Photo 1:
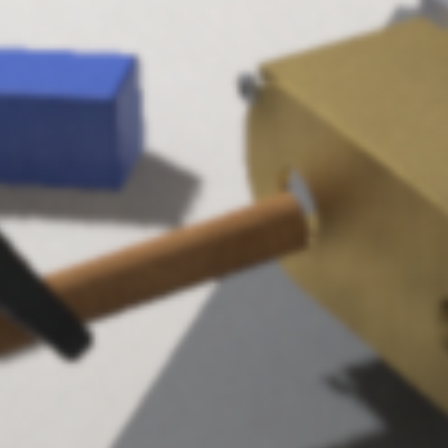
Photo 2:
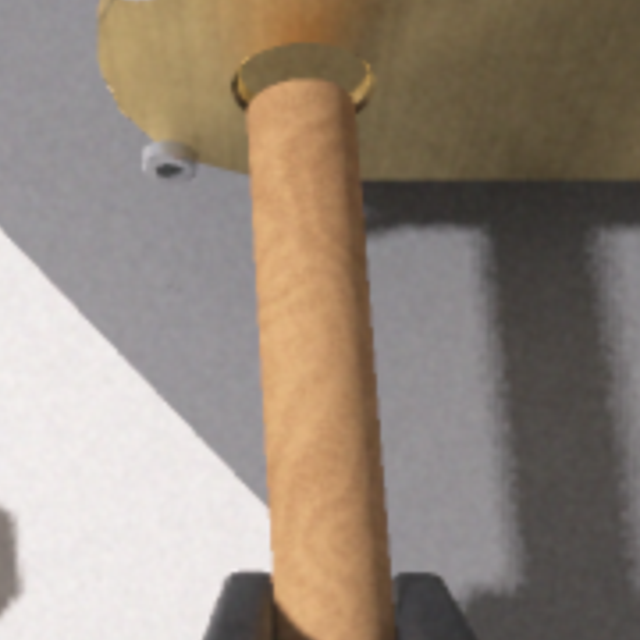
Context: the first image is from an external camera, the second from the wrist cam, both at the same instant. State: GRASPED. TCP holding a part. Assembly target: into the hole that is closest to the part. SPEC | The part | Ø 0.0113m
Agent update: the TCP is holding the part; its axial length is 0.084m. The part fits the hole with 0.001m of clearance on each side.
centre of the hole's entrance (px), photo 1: (295, 205)
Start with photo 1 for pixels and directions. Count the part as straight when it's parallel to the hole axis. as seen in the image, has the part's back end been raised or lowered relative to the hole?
it's been lowered.
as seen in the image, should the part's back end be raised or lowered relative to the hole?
it should be raised.
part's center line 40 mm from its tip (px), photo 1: (108, 285)
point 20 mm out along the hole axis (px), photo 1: (200, 234)
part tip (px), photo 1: (294, 221)
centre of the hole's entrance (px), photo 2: (303, 88)
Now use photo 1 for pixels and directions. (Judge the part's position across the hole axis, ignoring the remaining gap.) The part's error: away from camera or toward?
Away from the camera.
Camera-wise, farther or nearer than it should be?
Farther
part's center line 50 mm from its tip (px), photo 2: (332, 585)
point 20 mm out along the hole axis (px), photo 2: (302, 272)
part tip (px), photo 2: (301, 112)
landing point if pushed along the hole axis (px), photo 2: (301, 107)
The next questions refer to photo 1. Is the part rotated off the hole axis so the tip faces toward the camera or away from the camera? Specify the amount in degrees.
away, 3°
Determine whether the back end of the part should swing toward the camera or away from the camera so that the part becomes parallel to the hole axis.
away
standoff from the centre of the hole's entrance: 0.0005 m
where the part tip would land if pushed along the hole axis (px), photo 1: (296, 221)
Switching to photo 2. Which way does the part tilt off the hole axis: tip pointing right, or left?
left
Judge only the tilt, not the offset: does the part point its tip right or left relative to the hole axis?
left
